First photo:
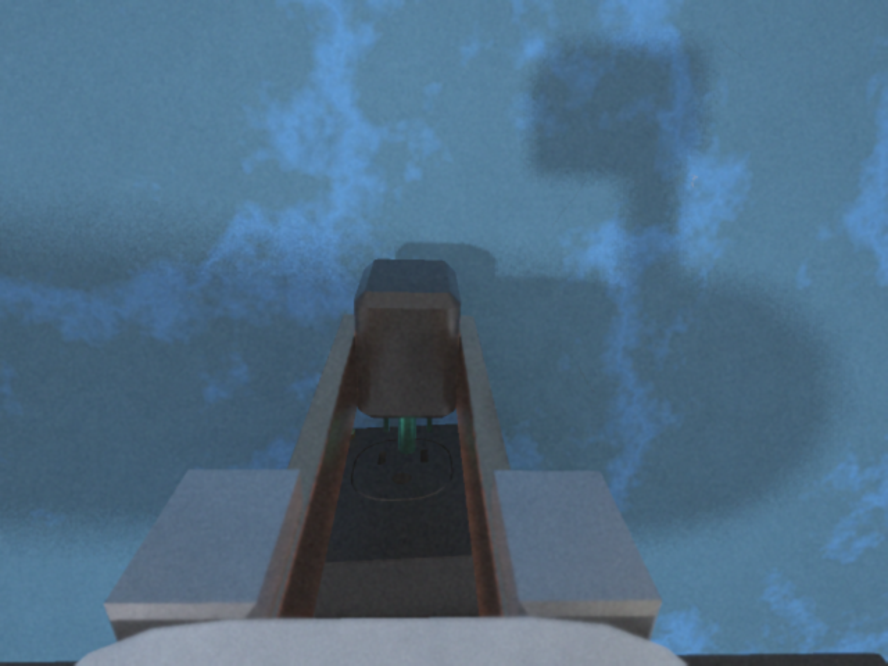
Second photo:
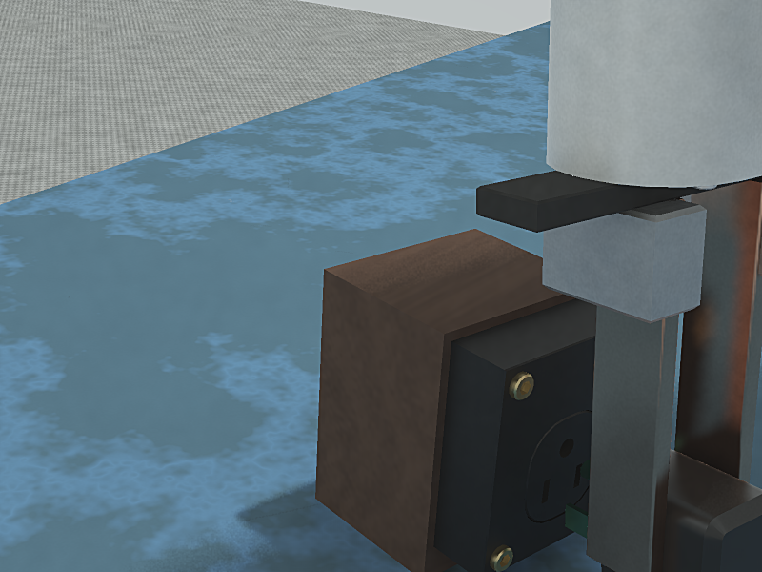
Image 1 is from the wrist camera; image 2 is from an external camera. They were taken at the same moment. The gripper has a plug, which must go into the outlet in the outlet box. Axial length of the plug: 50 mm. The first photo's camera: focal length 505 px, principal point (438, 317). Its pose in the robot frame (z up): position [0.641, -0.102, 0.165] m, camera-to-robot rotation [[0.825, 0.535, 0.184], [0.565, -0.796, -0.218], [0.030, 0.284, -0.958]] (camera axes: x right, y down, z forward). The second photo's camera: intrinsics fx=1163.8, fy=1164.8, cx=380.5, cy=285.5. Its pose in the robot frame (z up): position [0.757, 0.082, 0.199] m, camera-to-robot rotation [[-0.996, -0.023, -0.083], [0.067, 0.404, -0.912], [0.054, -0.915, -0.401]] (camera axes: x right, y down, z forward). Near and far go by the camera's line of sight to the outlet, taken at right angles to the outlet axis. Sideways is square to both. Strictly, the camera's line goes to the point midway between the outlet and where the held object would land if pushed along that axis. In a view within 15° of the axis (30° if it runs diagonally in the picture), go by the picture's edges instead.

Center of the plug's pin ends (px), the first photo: (407, 437)
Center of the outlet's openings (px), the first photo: (402, 466)
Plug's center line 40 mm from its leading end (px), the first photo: (408, 309)
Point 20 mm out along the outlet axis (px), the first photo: (398, 404)
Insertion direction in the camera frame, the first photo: [0.03, 0.96, 0.28]
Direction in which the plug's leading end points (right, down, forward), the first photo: [-0.03, 0.92, 0.39]
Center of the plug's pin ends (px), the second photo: (584, 488)
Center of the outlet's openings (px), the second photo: (564, 467)
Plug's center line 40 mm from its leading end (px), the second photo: (711, 553)
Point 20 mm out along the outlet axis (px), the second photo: (624, 502)
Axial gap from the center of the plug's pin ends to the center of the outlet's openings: 0.009 m
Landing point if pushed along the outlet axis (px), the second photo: (558, 473)
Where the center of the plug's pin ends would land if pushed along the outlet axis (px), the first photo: (409, 463)

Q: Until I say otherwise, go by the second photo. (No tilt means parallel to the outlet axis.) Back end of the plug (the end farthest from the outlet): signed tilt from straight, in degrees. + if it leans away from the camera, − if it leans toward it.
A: -7°

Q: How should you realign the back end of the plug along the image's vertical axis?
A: Tilt it down

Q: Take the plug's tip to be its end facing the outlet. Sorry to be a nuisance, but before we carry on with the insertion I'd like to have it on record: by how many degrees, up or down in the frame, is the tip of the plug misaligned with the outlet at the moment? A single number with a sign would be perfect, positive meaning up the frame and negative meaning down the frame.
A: -3°

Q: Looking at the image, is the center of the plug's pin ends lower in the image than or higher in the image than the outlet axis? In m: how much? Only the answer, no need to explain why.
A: Lower, 0.002 m

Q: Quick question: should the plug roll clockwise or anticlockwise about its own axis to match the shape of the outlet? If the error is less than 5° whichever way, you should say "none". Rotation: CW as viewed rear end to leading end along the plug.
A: none

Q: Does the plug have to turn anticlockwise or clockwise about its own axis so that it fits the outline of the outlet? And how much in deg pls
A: 0°

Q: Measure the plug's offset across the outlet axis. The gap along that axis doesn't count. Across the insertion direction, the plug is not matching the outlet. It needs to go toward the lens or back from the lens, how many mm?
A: Back from the lens, 1 mm.
